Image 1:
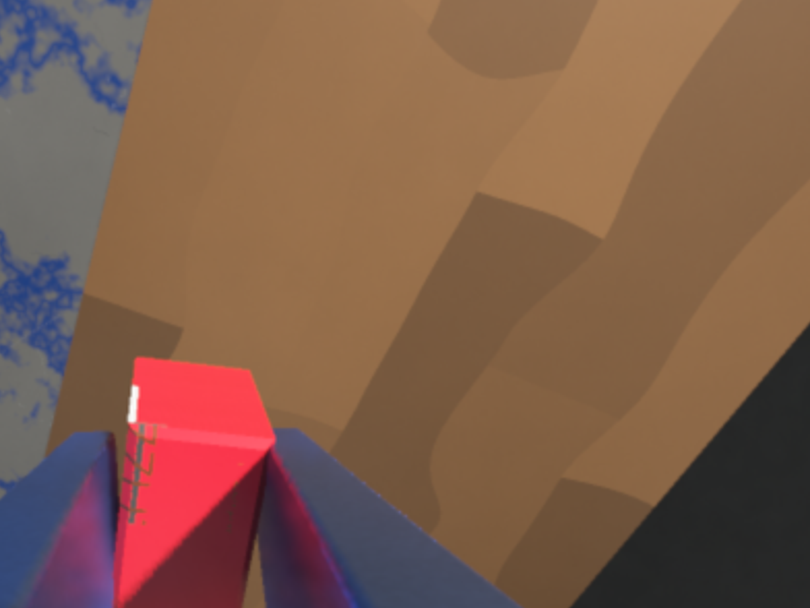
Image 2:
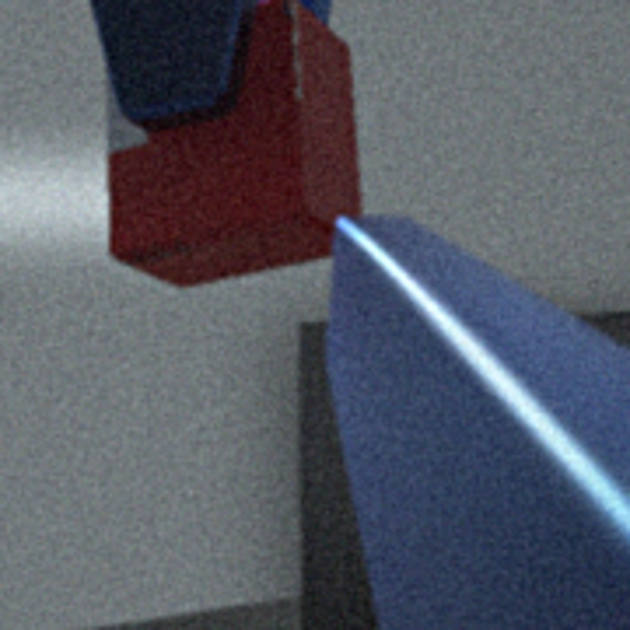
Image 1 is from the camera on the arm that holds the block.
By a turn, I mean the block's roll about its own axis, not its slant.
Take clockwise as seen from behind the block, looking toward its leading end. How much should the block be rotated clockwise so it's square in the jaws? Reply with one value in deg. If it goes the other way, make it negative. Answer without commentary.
-8.4
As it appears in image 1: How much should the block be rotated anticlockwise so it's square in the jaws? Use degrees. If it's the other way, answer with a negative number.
+8.4
